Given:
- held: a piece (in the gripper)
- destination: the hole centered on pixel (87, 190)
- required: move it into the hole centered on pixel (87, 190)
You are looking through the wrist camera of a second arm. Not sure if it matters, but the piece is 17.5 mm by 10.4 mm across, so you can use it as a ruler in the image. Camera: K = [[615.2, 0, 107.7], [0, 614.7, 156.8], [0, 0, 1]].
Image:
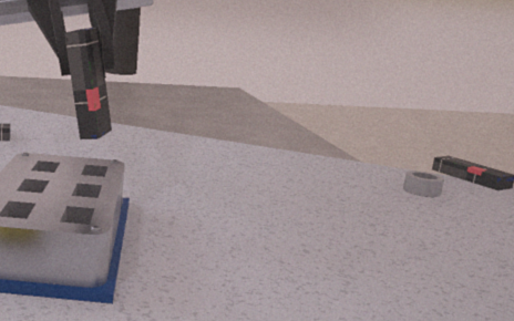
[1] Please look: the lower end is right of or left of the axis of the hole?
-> right

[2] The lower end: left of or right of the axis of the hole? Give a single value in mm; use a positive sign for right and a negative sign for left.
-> 2.9

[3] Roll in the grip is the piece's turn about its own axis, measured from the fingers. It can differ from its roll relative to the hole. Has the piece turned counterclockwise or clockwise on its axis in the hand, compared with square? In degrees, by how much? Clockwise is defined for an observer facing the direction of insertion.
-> clockwise, 27°

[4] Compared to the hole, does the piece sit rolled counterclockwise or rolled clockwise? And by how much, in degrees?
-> clockwise, 17°

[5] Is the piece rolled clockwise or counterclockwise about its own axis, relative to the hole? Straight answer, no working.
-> clockwise

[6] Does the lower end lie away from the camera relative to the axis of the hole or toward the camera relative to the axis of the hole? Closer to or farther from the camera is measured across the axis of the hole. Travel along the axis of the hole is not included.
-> away

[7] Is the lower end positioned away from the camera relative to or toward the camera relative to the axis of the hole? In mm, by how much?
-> away, 19.3 mm

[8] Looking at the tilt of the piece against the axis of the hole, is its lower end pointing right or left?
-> right

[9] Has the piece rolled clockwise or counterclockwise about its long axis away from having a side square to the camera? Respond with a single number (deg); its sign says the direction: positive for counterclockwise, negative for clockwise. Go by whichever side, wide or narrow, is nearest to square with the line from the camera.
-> -25

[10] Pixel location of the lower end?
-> x=96, y=135

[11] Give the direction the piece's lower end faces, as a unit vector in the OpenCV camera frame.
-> [0.13, 0.96, 0.25]

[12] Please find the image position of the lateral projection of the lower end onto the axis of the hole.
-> x=89, y=144

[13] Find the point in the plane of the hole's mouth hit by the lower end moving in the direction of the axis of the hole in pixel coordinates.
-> x=93, y=178
